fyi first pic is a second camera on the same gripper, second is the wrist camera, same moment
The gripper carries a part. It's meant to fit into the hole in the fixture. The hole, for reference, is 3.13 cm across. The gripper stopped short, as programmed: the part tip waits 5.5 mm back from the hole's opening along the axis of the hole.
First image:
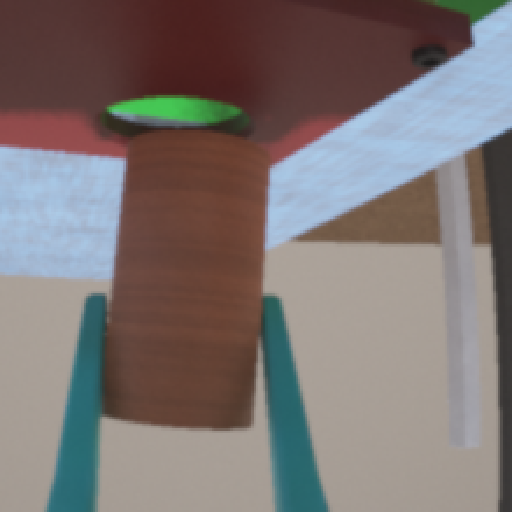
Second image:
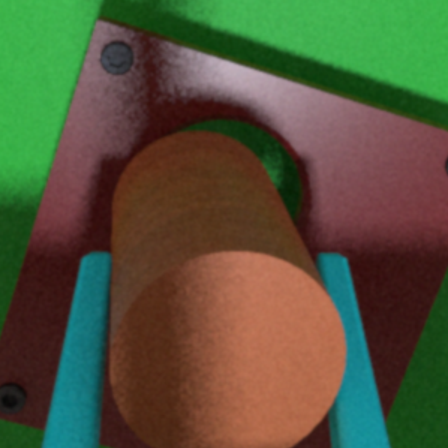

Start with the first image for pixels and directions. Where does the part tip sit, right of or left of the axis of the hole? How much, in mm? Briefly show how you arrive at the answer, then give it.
Tip at (198, 154), hole at (174, 127)
Gap along the axis ≈ 5.5 mm
Pushed straight in, it lands at (198, 129)
Its miss has a component of 24.6 px right
Scale that way ≈ 4.74 px/mm
Offset = 24.6 / 4.74 = 5.2 mm
Answer: 5.2 mm right

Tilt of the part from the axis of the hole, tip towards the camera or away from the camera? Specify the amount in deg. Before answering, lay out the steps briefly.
If it were straight, the part would be seen about 73° from end-on
It's seen about 73° from end-on
Its tail end leans 73 - 73 = 0°
Answer: 0°
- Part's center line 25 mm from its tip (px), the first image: (188, 272)
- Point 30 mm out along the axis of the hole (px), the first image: (172, 270)
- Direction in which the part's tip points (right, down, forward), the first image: [0.08, -0.96, 0.28]
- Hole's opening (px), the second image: (221, 201)
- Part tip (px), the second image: (194, 209)
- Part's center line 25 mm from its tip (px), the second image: (207, 265)
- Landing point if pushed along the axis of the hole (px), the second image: (194, 199)

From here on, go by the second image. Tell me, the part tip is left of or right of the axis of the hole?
Left

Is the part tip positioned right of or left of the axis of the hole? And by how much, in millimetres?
5.2 mm left
